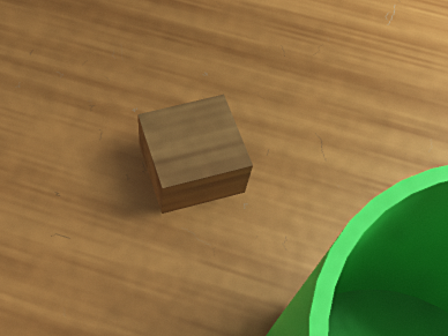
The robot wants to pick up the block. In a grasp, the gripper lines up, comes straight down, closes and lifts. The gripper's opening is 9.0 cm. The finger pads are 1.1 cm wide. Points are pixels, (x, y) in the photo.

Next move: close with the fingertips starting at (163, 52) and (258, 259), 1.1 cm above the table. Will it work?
Yes
